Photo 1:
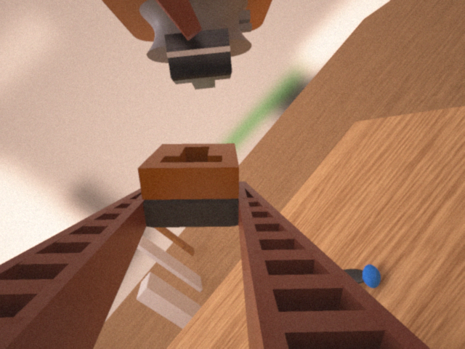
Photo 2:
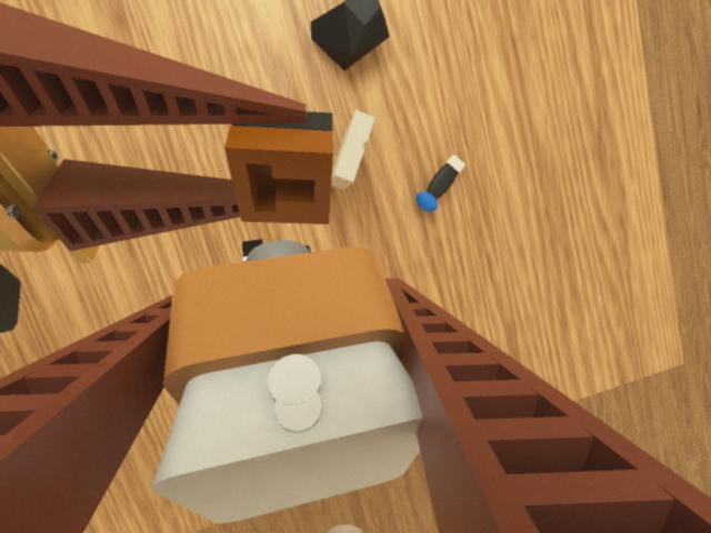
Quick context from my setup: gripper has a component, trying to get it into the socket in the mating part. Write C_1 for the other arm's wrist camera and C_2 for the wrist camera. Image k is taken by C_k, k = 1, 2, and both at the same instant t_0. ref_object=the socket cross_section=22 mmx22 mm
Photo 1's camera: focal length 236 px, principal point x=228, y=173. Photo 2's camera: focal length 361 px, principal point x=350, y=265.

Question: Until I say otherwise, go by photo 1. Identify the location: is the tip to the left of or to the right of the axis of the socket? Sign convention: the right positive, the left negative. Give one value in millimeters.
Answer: 4.7
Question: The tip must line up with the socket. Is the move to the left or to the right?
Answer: left
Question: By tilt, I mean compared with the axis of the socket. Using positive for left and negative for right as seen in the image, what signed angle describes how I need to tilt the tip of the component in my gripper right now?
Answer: 5°
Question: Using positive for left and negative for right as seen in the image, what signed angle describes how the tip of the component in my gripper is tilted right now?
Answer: -5°
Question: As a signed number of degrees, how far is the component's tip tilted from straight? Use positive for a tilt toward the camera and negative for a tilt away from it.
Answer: +11°
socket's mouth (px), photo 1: x=194, y=153
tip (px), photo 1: x=203, y=83
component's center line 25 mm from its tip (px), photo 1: x=194, y=6
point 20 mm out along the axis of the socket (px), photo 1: x=191, y=100
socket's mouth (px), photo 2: x=282, y=190
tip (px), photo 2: x=279, y=258
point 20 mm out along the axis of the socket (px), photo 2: x=278, y=234
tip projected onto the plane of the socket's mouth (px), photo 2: x=285, y=200
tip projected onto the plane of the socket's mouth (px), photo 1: x=206, y=153
